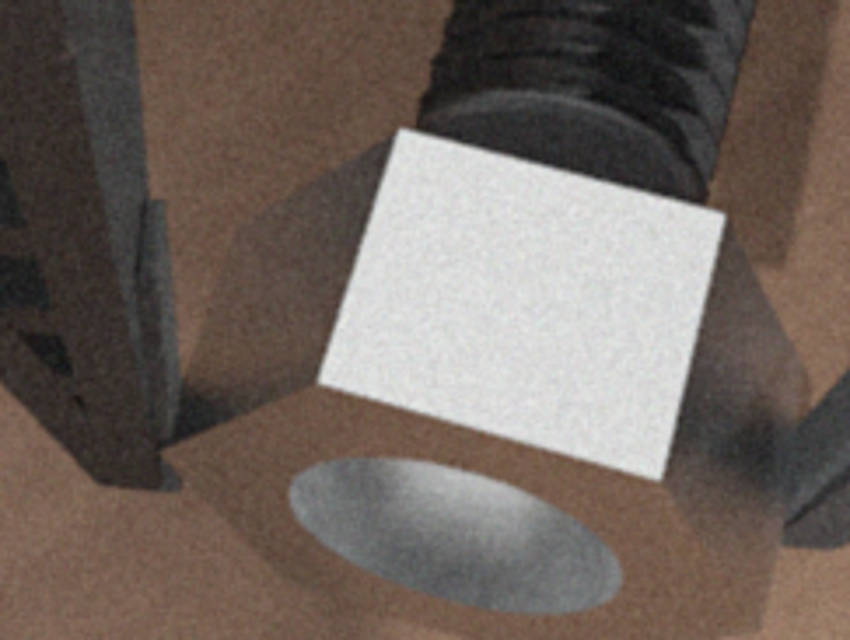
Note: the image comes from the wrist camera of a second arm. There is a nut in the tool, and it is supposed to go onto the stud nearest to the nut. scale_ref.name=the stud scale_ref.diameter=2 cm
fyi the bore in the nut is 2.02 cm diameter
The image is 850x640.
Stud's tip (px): [549, 193]
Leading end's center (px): [520, 299]
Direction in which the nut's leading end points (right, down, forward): [0.32, -0.86, 0.40]
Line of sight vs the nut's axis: 61°
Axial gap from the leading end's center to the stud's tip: 8.1 mm
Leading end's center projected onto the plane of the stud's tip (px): [550, 193]
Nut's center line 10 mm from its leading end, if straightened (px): [480, 437]
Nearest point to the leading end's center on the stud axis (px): [519, 299]
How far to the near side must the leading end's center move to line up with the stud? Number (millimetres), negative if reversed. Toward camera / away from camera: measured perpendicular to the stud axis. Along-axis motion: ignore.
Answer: -0.1
